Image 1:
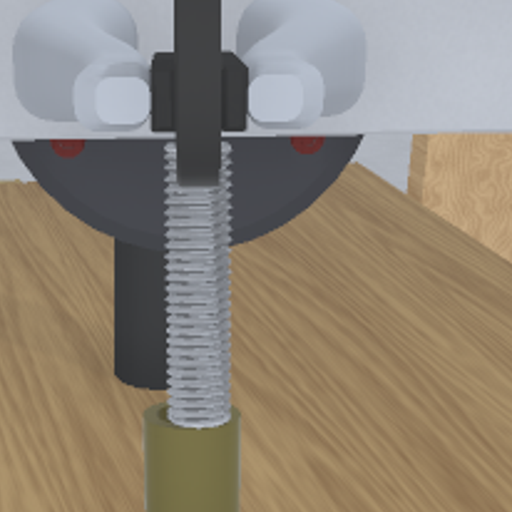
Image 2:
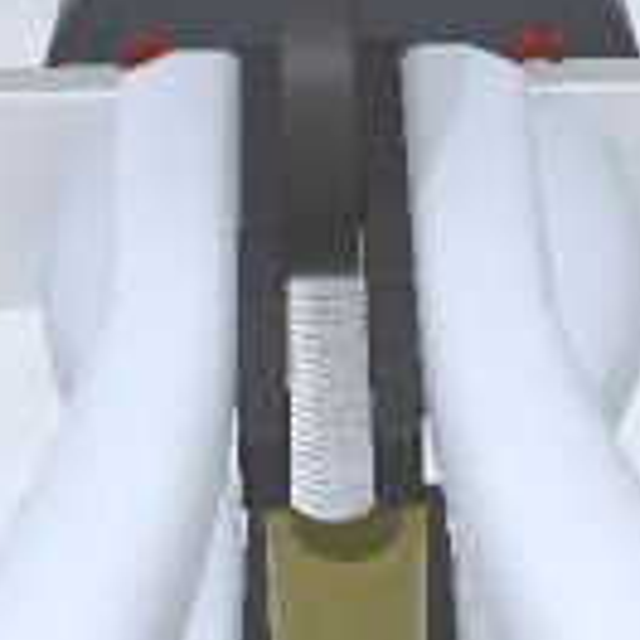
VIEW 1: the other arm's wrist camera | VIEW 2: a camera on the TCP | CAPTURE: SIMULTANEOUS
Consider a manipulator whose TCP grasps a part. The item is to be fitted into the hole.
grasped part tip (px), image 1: (199, 418)
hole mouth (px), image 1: (191, 413)
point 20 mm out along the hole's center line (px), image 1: (190, 198)
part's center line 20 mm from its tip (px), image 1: (198, 200)
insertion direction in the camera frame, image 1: [0.02, 0.94, 0.35]
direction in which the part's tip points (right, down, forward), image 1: [0.02, 0.94, 0.35]
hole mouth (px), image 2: (345, 513)
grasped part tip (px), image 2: (333, 482)
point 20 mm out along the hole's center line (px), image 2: (340, 261)
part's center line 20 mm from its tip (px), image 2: (326, 230)
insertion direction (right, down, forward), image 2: [0.04, 0.83, 0.56]
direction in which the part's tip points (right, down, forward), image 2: [0.04, 0.83, 0.56]
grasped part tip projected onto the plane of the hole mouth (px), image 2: (333, 484)
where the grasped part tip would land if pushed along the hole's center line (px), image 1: (199, 420)

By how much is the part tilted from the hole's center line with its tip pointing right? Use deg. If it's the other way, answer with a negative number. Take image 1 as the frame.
0.0

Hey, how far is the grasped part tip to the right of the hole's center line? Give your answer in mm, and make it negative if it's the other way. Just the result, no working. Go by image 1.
0.7

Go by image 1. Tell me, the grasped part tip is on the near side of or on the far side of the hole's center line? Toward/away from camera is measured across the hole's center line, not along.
near side

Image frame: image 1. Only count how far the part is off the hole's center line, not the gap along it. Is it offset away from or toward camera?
Toward
